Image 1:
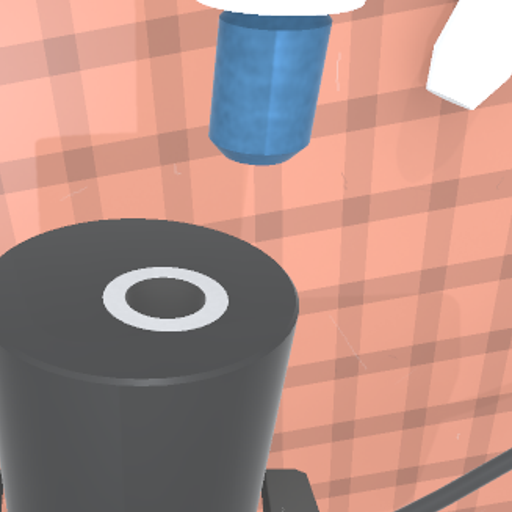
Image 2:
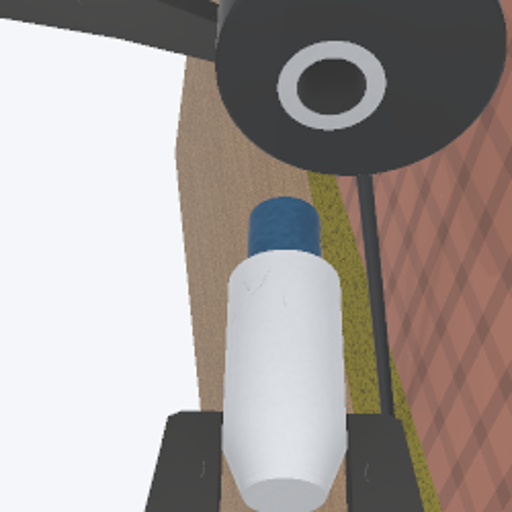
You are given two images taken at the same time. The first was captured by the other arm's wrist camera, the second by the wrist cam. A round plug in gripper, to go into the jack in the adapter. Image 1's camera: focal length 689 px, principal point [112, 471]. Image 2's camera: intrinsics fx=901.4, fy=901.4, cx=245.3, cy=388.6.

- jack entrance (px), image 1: [165, 297]
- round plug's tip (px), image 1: [256, 152]
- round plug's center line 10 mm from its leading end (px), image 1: [271, 46]
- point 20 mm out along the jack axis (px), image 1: [174, 140]
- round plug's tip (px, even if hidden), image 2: [284, 214]
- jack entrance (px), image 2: [331, 87]
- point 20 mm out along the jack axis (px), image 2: [335, 178]
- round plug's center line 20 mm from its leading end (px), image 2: [284, 320]
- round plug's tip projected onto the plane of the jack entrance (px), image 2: [284, 122]
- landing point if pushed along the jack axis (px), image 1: [233, 318]

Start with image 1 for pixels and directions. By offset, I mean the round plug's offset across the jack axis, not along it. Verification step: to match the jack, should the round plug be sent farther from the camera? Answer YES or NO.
YES

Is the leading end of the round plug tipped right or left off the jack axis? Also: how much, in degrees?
0°

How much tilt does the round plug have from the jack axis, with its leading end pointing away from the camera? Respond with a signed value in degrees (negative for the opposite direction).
0

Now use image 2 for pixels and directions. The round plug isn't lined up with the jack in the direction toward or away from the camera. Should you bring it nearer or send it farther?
Nearer

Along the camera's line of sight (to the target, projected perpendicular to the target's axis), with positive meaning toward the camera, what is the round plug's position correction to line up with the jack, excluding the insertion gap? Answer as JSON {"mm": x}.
{"mm": 6.5}
